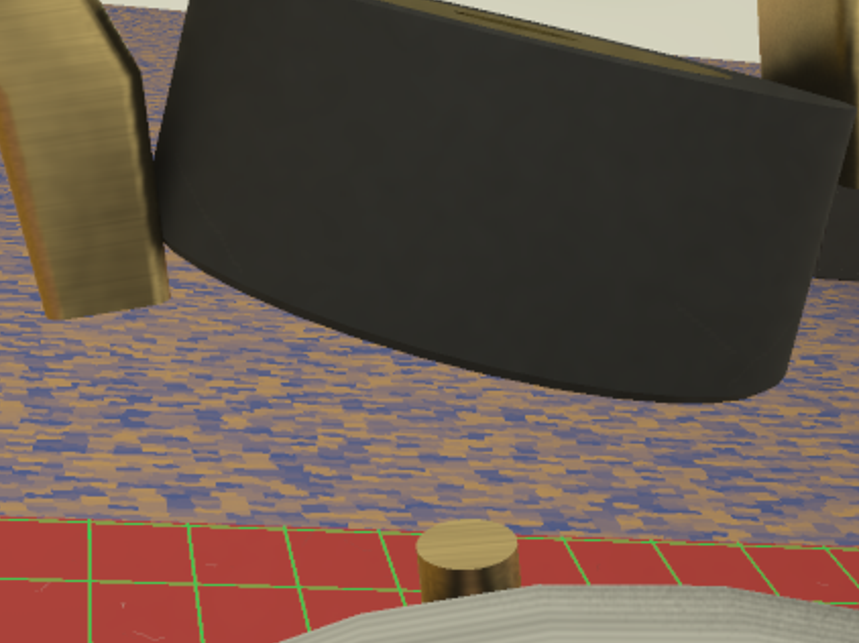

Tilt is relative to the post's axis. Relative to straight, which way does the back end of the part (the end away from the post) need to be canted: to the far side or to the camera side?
Camera side
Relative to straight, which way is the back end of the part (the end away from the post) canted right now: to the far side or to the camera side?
Far side
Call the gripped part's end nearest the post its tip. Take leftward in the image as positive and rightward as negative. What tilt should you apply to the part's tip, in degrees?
-19°
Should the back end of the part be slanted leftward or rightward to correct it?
It should be slanted leftward.
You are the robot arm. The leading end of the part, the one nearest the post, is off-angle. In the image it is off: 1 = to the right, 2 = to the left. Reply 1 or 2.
2
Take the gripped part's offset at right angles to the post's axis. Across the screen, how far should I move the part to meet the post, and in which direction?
1.0 mm to the left
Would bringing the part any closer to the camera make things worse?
Yes
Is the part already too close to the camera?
Yes
